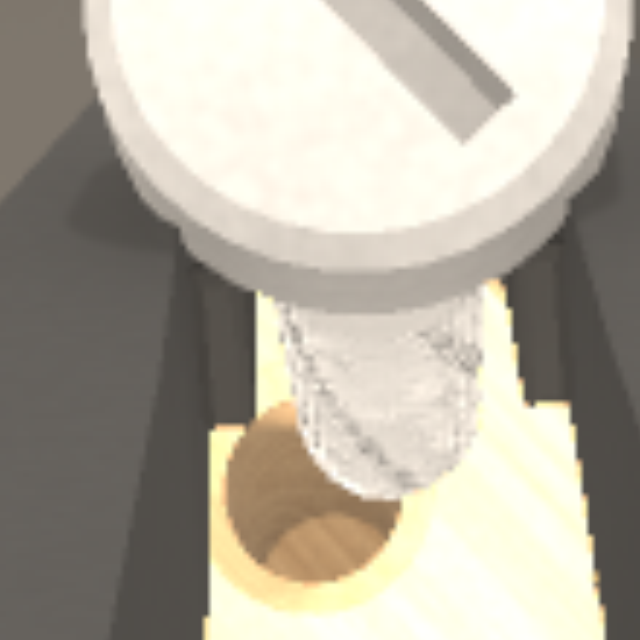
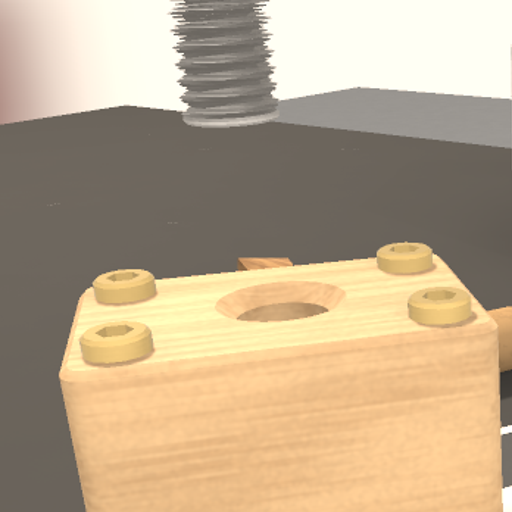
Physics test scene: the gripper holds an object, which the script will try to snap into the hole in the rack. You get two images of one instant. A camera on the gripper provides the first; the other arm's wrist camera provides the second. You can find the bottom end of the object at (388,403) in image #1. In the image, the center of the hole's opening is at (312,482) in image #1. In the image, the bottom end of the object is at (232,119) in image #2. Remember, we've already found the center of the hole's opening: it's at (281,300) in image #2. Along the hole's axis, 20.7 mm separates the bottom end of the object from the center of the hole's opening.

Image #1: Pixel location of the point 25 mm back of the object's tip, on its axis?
(379,286)
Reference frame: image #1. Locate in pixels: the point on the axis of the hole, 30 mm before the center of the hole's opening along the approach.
(290,369)
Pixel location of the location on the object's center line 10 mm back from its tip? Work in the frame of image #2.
(219,15)
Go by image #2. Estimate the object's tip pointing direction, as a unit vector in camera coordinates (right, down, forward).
[0.03, 0.92, 0.40]
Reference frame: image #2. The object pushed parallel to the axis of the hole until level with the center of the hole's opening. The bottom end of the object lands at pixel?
(255,313)
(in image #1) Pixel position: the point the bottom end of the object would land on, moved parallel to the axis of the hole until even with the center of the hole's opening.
(393,478)
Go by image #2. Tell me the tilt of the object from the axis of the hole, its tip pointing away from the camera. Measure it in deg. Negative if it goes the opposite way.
0
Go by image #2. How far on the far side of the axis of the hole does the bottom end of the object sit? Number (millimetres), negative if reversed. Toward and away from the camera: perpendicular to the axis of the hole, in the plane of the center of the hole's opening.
-4
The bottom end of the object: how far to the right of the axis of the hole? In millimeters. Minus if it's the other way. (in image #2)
-3
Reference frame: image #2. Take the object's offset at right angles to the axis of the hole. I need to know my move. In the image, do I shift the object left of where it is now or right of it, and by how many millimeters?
Right of it, 3 mm
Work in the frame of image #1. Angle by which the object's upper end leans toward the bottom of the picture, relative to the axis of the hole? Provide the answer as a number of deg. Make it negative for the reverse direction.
0
